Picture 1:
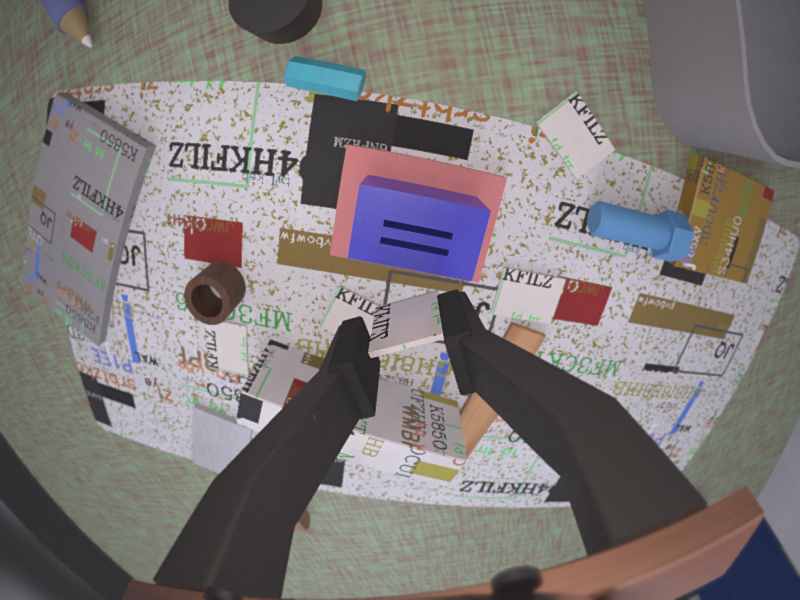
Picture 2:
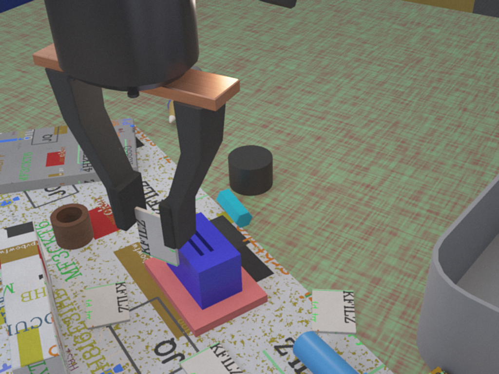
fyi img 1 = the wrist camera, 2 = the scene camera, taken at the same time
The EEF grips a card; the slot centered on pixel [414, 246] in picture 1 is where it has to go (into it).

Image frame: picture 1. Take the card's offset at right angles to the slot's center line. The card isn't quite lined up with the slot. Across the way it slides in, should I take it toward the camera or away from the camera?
toward
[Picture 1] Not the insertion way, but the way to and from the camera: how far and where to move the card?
20.7 mm closer to the camera
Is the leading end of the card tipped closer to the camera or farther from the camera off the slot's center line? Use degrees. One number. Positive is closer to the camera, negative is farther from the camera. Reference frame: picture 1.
0
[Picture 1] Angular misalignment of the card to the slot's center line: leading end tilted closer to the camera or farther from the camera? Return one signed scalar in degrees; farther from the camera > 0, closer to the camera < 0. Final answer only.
0
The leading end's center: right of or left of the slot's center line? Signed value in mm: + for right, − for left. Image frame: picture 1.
-3.0
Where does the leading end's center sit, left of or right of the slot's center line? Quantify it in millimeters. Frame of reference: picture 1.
Left, 3.0 mm
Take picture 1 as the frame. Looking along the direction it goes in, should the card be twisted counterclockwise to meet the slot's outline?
No.
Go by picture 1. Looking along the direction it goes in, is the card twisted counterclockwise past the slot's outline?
Yes.
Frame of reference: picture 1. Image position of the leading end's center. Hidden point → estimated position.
[407, 300]
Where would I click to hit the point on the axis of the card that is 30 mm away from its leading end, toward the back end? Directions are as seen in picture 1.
[407, 342]
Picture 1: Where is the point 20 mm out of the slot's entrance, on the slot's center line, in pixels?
[415, 265]
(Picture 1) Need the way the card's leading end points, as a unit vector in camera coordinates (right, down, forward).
[0.00, -0.40, 0.91]
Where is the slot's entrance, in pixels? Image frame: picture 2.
[192, 243]
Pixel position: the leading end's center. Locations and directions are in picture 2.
[160, 258]
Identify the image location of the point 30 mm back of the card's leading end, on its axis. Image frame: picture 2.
[154, 216]
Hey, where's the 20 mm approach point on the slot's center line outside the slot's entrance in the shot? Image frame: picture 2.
[189, 216]
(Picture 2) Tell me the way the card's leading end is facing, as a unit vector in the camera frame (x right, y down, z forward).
[0.03, 0.81, 0.59]
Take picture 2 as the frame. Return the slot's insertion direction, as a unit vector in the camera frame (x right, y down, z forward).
[0.03, 0.81, 0.59]
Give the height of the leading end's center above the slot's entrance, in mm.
0.2 mm
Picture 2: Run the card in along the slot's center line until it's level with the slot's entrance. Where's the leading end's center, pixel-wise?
[160, 258]
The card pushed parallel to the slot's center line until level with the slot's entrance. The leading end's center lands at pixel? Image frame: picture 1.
[407, 300]
